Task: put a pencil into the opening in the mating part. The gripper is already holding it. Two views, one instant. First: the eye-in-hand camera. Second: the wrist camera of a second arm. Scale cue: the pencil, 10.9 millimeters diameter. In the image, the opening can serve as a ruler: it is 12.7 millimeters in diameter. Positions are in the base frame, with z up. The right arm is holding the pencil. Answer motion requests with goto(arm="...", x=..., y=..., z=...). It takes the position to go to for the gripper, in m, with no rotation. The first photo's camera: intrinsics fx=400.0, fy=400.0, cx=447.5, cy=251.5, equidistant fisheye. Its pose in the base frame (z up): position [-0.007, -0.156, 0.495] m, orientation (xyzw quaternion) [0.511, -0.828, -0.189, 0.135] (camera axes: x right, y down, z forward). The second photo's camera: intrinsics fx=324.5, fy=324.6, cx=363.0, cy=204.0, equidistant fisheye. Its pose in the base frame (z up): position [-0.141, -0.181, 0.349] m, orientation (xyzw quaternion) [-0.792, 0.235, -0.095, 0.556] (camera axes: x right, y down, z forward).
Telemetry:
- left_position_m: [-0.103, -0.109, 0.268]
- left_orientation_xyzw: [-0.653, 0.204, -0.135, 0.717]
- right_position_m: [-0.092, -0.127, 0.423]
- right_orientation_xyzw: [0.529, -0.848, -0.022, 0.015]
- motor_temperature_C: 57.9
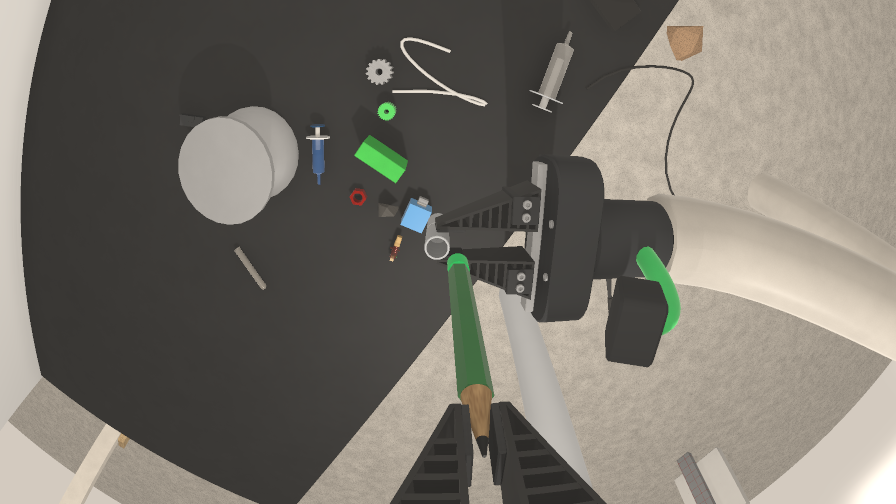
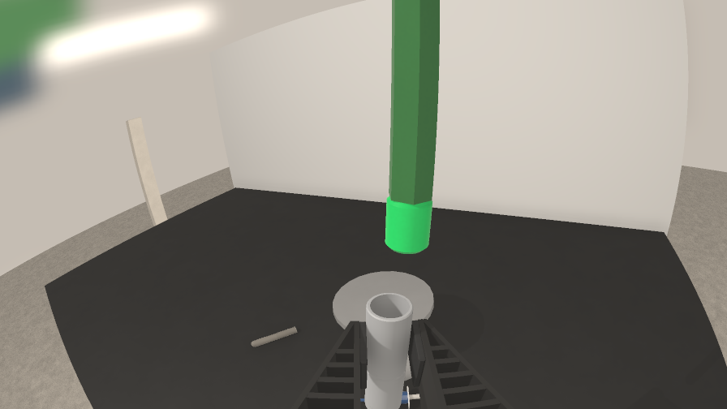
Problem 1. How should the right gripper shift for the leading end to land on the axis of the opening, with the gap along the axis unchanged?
goto(arm="right", x=-0.089, y=-0.116, z=0.423)
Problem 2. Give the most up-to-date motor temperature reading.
57.9 C
